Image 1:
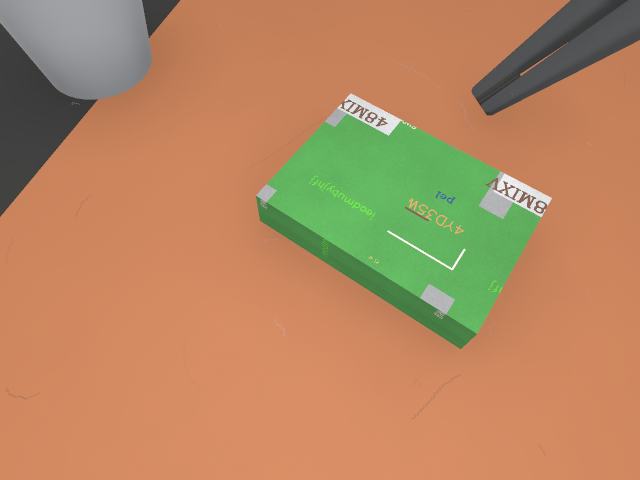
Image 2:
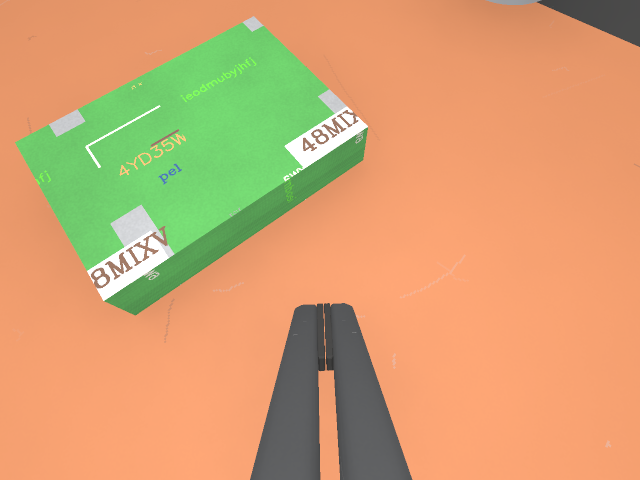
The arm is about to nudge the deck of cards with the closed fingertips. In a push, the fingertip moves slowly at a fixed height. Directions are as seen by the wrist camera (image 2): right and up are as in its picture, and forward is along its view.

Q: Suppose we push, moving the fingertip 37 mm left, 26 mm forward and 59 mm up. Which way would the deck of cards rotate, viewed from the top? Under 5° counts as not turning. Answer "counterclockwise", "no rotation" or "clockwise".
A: counterclockwise
